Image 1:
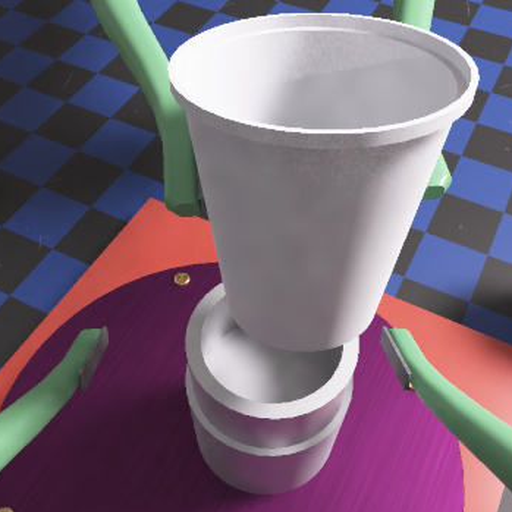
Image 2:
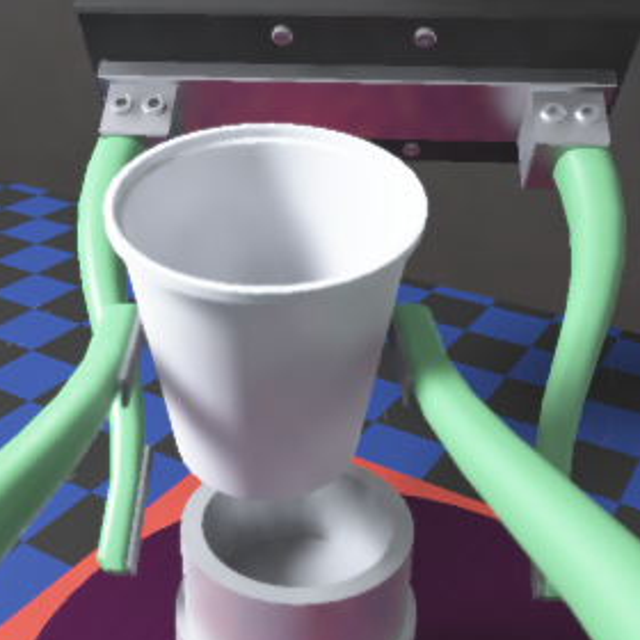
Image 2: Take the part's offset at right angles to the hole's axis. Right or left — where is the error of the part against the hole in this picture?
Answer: Left

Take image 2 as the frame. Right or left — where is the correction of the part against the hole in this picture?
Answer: Right

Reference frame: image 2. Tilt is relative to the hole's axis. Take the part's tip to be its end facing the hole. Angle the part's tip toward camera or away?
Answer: toward

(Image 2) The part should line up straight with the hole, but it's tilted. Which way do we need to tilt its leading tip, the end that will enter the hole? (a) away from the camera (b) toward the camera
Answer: b

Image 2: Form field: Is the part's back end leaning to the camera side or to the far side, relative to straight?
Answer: The back end leans 12° to the camera side.

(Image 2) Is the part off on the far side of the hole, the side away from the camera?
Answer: Yes

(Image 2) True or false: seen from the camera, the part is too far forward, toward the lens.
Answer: False

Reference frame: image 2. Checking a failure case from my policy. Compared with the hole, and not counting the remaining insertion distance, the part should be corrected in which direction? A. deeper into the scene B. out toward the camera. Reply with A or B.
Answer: B
